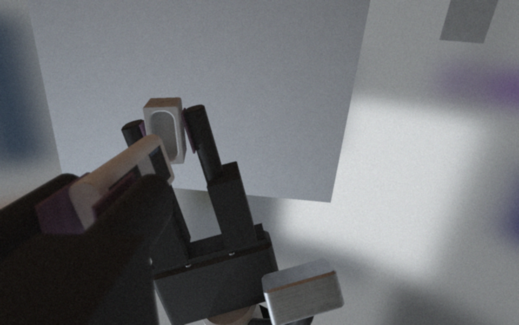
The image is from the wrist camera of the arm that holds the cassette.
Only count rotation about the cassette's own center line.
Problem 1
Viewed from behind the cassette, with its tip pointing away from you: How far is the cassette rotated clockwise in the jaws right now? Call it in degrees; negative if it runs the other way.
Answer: -13
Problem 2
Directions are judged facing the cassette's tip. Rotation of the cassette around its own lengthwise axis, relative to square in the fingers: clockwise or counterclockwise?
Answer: clockwise
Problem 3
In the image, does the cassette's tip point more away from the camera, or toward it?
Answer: away
